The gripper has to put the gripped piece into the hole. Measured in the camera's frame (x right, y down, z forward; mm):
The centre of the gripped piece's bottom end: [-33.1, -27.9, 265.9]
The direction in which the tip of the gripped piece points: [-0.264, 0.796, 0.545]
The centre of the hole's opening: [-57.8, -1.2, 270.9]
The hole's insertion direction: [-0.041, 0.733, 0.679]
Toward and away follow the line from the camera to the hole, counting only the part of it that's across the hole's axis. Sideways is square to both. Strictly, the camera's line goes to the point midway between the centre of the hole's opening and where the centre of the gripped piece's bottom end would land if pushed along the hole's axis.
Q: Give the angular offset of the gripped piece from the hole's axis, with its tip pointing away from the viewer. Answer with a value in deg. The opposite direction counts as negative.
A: -6
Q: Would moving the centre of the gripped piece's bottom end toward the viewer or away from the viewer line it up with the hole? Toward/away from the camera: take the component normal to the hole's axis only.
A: Toward
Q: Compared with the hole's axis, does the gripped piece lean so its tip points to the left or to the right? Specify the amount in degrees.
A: Left, 14°
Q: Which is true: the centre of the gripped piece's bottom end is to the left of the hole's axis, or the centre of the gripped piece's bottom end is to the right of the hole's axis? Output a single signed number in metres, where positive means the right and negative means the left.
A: 0.0260
